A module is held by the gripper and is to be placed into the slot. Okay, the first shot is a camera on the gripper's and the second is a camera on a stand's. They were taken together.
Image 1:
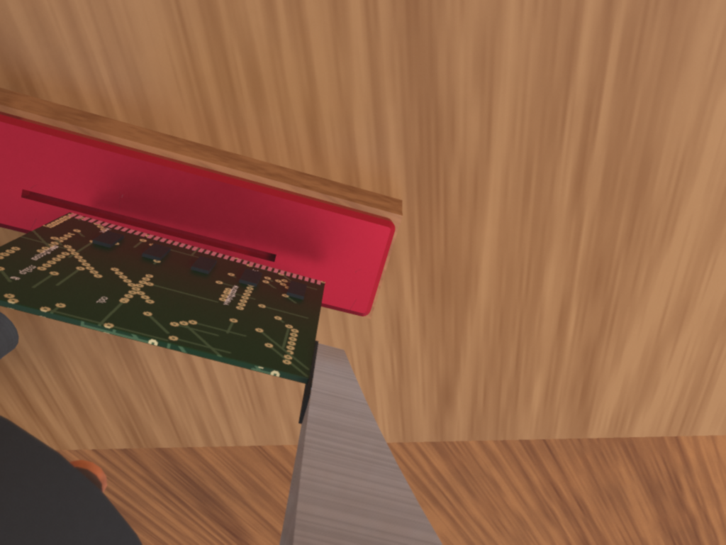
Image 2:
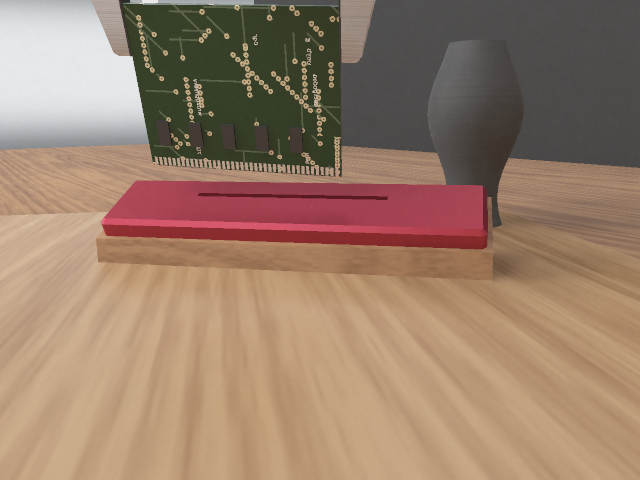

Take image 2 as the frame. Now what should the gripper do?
Swing the module's back end 4 degrees to the left and 2 degrees toward the viewer, pivoting on its leading end. Shift the module 17 mm to the right and 7 mm toward the viewer. Then slide it straight in.
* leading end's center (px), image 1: (199, 250)
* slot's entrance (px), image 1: (152, 226)
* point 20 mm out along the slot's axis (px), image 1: (135, 240)
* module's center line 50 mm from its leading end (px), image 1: (148, 307)
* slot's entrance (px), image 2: (289, 196)
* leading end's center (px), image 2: (245, 170)
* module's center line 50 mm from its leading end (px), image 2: (232, 48)
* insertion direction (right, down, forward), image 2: [0.10, 0.81, 0.58]
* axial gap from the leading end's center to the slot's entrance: 12 mm
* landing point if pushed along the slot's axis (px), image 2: (249, 195)
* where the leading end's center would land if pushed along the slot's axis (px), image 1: (205, 241)
